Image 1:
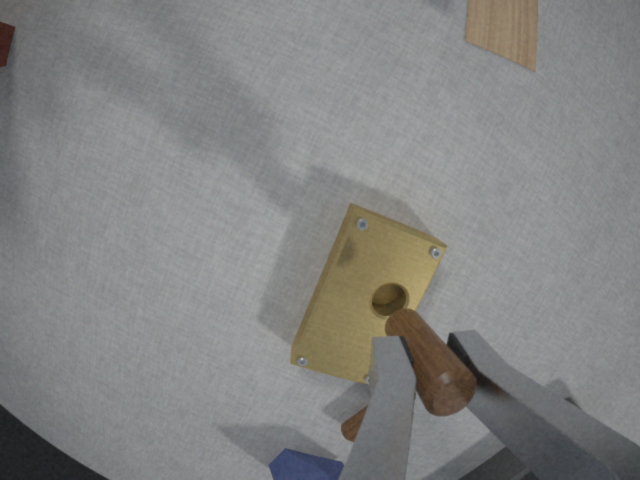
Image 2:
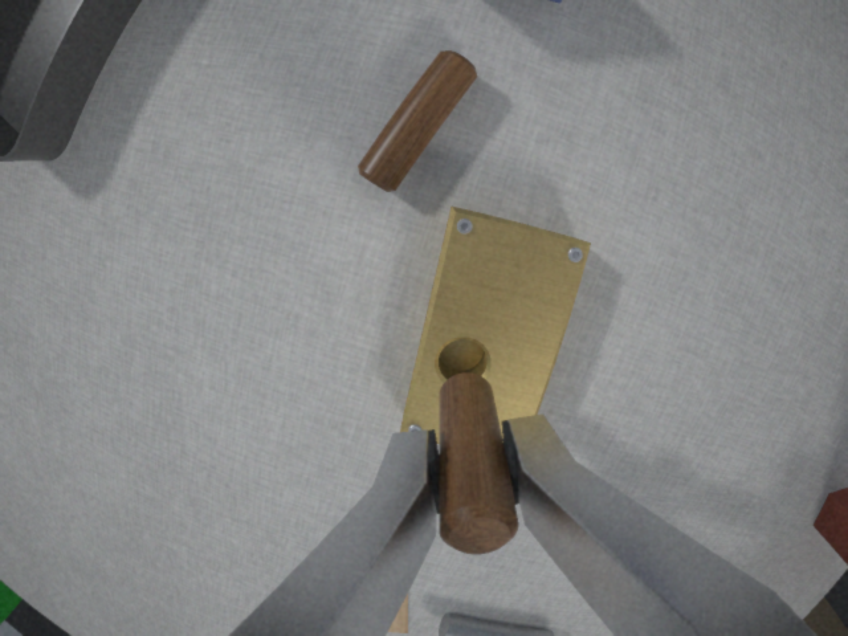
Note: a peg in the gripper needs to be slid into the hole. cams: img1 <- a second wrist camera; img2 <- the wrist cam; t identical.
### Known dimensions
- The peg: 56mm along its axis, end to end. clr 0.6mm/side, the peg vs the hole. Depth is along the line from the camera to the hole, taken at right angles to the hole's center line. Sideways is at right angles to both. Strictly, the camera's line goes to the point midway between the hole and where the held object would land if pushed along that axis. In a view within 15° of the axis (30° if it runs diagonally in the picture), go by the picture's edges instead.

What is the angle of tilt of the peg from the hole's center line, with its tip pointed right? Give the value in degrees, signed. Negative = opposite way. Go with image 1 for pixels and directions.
-3.5
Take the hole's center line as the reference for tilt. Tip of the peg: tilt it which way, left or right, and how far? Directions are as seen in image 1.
3.5° to the right
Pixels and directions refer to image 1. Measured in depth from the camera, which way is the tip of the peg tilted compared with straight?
Away from the camera
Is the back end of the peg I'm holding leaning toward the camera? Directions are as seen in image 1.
Yes.
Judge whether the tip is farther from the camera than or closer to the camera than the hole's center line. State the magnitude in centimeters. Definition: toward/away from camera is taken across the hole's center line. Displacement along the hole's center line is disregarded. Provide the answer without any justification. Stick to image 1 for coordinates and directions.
0.0 cm
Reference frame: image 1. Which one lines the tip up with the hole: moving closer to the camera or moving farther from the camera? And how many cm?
0.0 cm
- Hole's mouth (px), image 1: (389, 301)
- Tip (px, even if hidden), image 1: (402, 324)
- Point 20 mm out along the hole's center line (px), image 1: (400, 320)
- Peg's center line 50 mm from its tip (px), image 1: (446, 387)
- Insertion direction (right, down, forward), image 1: [-0.03, -0.25, 0.97]
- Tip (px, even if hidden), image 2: (465, 392)
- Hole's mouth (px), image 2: (462, 363)
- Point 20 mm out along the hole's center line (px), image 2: (465, 387)
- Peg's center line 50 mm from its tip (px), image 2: (477, 517)
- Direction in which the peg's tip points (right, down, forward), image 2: [0.03, -0.39, 0.92]
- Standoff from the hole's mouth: 2.4 cm
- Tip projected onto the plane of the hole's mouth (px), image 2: (462, 364)
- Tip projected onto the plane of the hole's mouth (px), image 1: (389, 301)
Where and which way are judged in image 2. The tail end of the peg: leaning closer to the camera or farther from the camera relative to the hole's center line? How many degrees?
Farther, 7.0°
